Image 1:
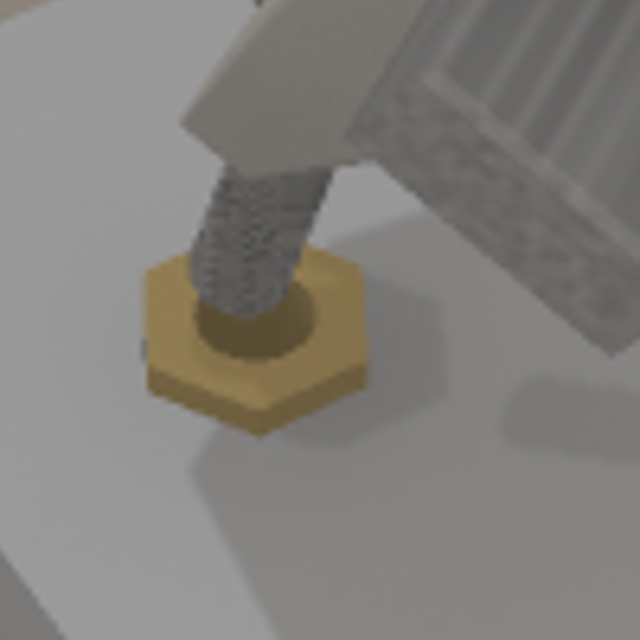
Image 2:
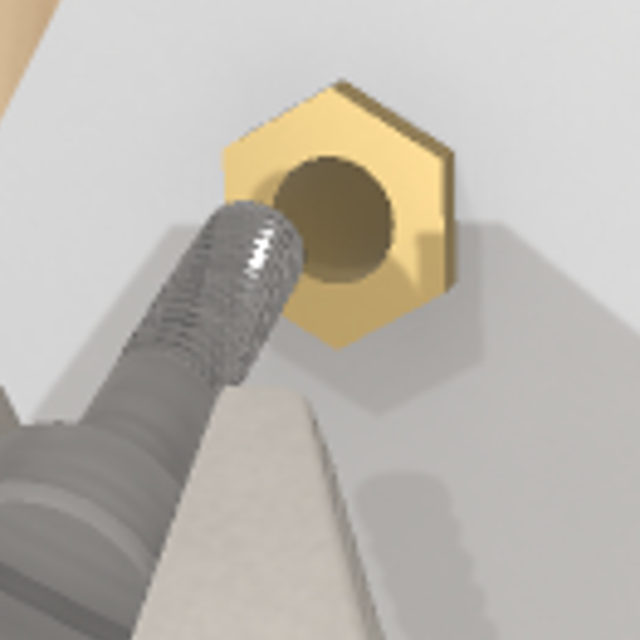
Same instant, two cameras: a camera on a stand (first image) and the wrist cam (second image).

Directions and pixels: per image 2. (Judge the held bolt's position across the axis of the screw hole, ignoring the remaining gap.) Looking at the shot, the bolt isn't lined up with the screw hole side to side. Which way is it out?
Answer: Left
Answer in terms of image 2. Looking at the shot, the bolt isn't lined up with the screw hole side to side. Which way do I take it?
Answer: Right
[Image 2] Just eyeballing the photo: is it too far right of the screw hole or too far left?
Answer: It's too far left.
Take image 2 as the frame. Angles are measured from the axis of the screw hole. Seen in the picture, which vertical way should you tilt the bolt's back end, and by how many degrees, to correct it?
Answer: Up, 15°
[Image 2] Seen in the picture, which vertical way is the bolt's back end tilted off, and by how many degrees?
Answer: Down, 15°
